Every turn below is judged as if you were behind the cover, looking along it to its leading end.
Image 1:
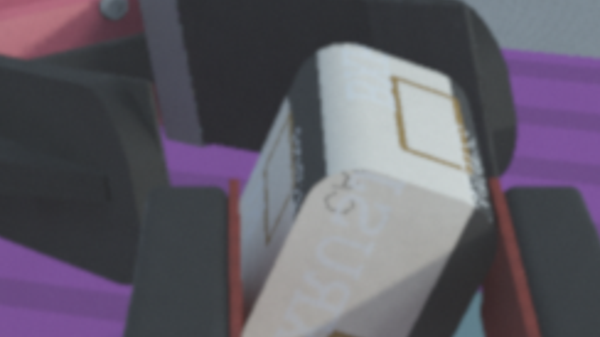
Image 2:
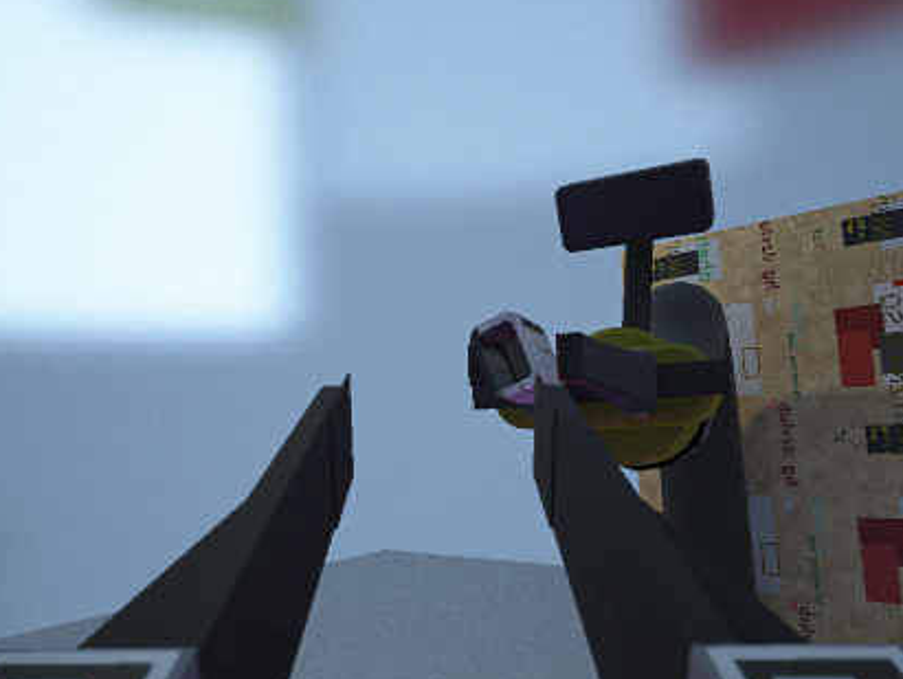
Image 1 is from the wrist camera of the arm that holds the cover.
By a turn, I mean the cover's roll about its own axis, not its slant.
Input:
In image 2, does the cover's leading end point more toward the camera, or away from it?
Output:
Toward
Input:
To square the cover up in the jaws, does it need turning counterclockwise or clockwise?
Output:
Counterclockwise
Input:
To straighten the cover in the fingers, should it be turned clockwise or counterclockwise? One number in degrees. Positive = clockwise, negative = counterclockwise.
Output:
-21
